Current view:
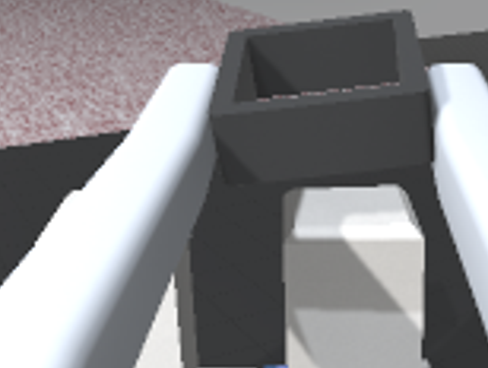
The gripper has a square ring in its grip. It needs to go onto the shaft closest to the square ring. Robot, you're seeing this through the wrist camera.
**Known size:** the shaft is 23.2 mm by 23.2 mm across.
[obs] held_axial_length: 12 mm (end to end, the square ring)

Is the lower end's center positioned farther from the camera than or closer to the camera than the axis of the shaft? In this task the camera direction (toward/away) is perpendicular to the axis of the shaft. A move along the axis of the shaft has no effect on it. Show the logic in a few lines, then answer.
Lower end at (328, 125), shaft at (348, 205)
Gap along the axis ≈ 16.7 mm
Pushed straight on, it lands at (329, 221)
Its miss has a component of 15.1 px closer to the camera
Scale that way ≈ 2.1 px/mm
Offset = 15.1 / 2.1 = 7.2 mm
=> closer
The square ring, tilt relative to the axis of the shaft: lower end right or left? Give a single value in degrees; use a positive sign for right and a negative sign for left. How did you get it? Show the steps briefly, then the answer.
Lower end at (328, 125)
10 mm back along its center line: (320, 69)
If it were straight, that would be at (327, 65)
The difference has a component of 7.1 px left
At about 6.3 px/mm, that's 7.1 / 6.3 = 1.1 mm
Its back end leans asin(1.1 / 10) = 6° that way, so its lower end points right
=> 6
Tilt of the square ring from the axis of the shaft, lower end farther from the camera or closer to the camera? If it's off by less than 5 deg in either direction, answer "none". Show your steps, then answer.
If it were straight, the square ring would be seen about 74° from end-on
It's seen about 62° from end-on
Its back end leans 74 - 62 = 12° closer to the camera, so its lower end points farther from the camera
=> farther
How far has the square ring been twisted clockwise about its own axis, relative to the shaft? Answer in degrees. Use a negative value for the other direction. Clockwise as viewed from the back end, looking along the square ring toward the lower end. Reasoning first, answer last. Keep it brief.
Across its lower end, its midline runs from (231, 135) to (426, 113)
Matched to the shaft, that would run from (231, 138) to (425, 110)
So it's rolled about 4° clockwise
=> 4
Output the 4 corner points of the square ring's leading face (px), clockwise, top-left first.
(240, 92), (417, 72), (437, 164), (221, 187)
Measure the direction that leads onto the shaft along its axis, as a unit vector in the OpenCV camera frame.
[0.01, 0.99, 0.14]
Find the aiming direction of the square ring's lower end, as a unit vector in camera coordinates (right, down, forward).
[0.12, 0.93, 0.35]
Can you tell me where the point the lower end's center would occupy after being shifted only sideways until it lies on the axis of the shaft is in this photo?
(348, 113)
